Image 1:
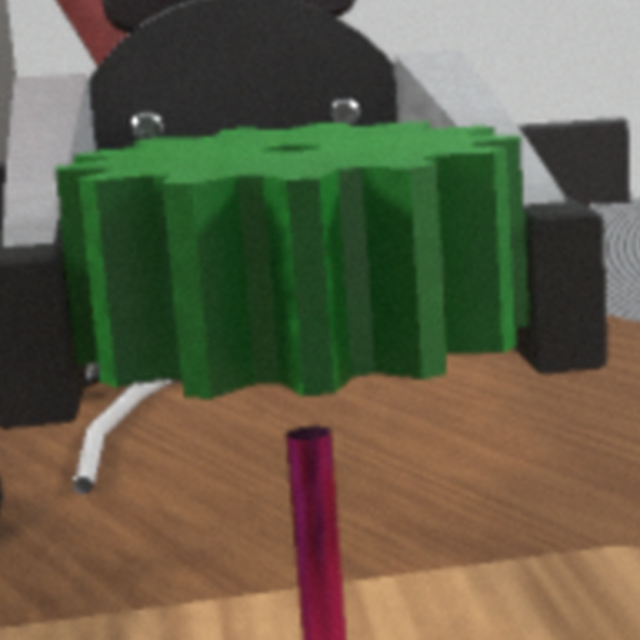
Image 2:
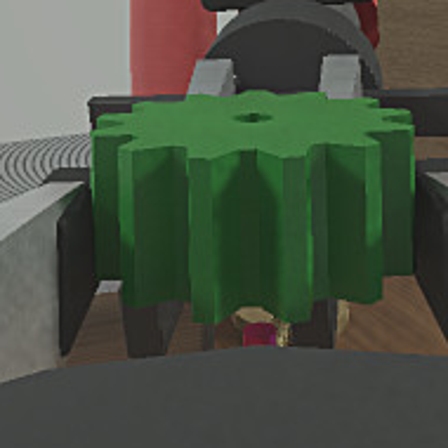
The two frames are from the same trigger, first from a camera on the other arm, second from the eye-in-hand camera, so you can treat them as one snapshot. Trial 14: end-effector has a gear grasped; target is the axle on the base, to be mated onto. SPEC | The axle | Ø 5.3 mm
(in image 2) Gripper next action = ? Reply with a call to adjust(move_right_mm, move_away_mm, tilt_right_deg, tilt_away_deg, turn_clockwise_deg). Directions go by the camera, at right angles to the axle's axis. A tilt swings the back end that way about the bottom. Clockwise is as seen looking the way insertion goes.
adjust(0.4, -1.2, 0, 0, 0)
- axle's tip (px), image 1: (308, 432)
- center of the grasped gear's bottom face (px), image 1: (305, 335)
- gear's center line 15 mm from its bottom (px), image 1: (295, 200)
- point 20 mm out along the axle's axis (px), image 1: (295, 259)
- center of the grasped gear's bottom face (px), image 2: (255, 251)
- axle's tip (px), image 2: (260, 330)
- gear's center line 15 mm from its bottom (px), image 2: (253, 154)
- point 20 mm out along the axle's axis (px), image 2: (257, 199)
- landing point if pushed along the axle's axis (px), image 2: (257, 326)
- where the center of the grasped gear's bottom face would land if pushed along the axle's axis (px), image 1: (313, 435)
